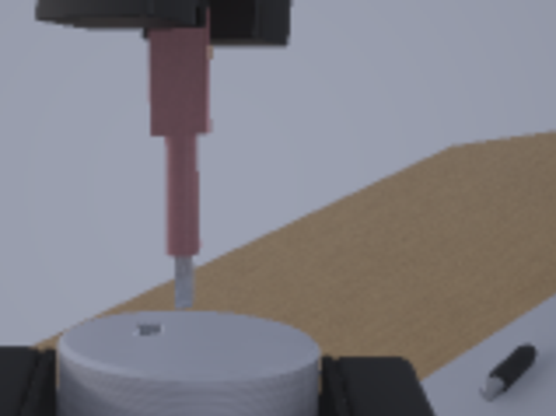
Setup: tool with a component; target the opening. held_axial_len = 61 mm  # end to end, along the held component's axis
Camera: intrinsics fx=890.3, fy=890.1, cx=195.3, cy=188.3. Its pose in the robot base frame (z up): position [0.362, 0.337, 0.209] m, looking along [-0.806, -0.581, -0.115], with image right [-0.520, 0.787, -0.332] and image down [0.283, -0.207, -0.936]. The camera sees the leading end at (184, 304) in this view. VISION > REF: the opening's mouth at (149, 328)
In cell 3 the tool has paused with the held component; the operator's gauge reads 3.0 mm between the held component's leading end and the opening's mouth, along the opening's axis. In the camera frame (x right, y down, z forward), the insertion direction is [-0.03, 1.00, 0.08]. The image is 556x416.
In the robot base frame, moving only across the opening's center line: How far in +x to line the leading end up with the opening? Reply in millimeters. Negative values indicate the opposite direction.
6.7
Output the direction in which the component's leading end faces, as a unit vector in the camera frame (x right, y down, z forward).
[0.02, 0.99, 0.11]
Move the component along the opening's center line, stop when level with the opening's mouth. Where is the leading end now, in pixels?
(184, 322)
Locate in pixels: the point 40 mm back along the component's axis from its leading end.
(180, 51)
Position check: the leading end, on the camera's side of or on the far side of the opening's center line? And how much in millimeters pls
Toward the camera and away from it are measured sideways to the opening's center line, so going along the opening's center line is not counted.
Hard to tell from this view: probably between 3.0 mm to the camera's side and 7.0 mm to the far side. I'd look again from closer, or from another side.
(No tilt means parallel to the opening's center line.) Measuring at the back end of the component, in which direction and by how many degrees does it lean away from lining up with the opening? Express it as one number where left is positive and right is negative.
+3°
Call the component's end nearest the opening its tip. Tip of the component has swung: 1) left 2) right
2
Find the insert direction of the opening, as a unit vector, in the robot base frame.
[0.23, -0.28, -0.93]
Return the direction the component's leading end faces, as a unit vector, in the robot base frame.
[0.19, -0.25, -0.95]
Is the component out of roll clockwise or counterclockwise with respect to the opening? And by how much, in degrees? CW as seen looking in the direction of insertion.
Can't tell exactly from this view: probably between 24 deg clockwise and 16 deg counterclockwise. I'd look again from closer, or from another side.
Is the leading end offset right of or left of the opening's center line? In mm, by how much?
right, 5.5 mm
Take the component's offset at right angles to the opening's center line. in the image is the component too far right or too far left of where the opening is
too far right
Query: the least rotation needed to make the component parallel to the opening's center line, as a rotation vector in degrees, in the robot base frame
[-1, -2, 0]
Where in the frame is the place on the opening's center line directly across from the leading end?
(149, 309)
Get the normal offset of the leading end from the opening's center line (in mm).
7.1 mm
